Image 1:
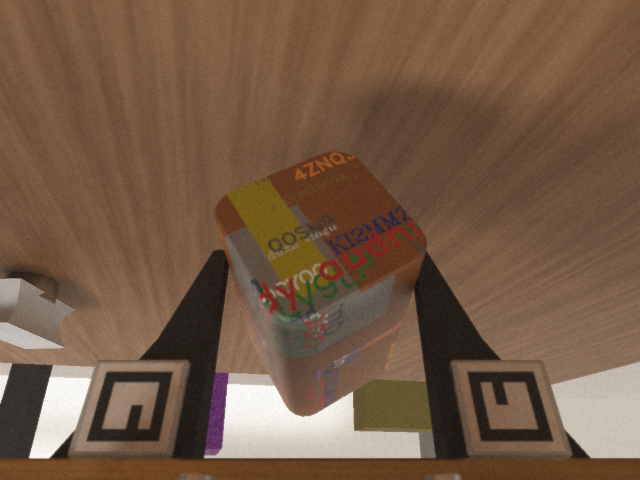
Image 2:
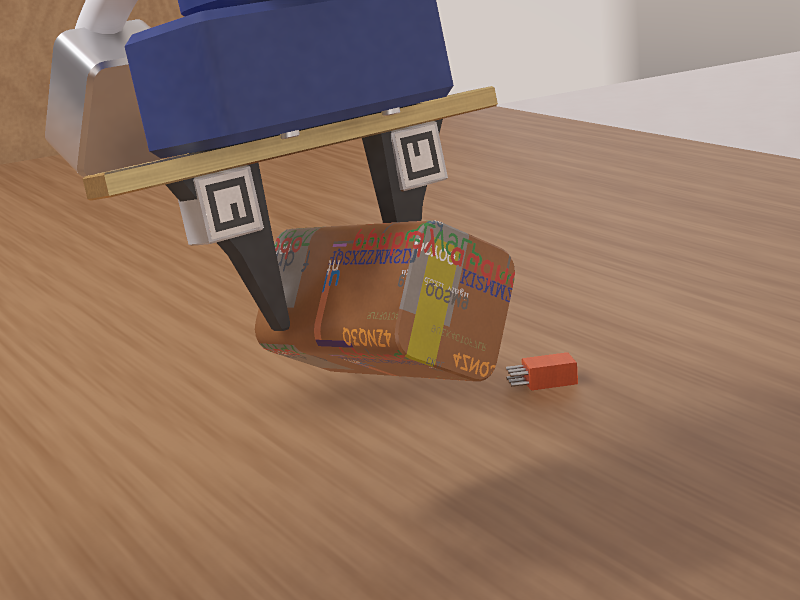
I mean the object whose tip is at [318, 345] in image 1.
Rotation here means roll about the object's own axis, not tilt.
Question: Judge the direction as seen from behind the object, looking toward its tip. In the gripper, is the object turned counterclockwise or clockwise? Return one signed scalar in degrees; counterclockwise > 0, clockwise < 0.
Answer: +31
